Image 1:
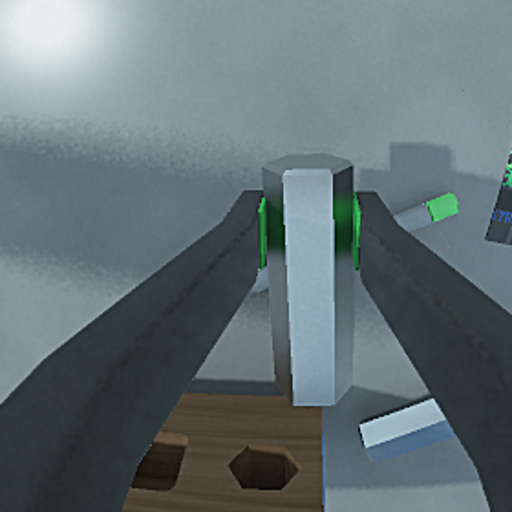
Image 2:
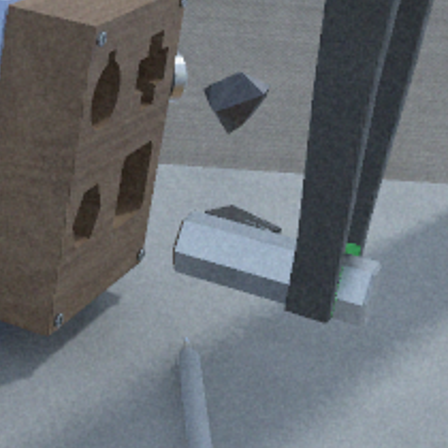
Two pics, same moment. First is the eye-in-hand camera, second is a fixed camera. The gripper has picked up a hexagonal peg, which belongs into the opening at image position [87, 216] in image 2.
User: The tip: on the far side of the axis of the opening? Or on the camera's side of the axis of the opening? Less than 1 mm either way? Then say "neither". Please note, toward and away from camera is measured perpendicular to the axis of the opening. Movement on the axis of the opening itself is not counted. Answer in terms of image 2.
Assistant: camera's side
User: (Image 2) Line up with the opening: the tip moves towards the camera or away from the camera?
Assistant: away
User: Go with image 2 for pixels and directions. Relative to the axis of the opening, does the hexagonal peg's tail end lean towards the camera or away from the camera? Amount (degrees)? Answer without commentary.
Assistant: 2.0° away
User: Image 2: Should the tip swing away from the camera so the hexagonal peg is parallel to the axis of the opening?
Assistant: yes
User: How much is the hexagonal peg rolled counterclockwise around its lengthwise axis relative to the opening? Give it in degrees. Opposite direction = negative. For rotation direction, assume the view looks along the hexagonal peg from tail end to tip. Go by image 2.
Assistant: 0.2
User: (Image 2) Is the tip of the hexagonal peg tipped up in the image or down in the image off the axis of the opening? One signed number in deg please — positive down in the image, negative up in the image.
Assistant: 0.8
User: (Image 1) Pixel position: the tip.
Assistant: (314, 388)
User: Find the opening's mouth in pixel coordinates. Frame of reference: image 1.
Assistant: (264, 466)
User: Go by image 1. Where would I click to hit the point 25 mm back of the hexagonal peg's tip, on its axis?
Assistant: (312, 317)
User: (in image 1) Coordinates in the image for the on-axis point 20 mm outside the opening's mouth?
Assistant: (261, 426)
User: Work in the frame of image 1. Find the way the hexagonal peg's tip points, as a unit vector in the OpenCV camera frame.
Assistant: [0.03, 0.95, 0.32]
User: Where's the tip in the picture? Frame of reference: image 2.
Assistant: (181, 240)
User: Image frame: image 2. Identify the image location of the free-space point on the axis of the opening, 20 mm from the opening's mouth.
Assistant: (135, 230)
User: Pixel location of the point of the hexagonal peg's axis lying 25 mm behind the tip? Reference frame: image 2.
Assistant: (248, 259)
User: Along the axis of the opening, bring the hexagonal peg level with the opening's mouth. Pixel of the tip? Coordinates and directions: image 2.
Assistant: (71, 206)
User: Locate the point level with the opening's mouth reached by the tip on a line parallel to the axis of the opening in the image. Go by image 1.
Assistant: (312, 485)
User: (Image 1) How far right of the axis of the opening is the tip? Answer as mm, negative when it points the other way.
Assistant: 17
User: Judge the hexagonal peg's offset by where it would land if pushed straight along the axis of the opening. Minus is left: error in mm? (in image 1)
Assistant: 17 mm
